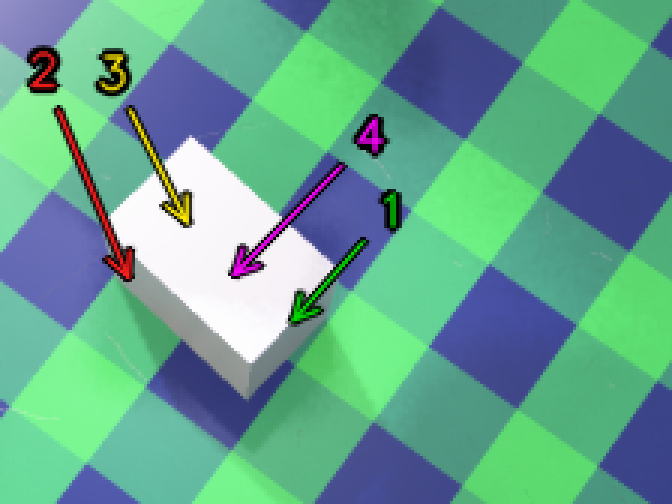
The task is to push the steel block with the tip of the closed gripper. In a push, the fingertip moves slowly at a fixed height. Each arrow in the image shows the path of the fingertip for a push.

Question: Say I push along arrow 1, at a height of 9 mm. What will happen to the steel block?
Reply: It slides, and turns clockwise by about 25° (seen from above).
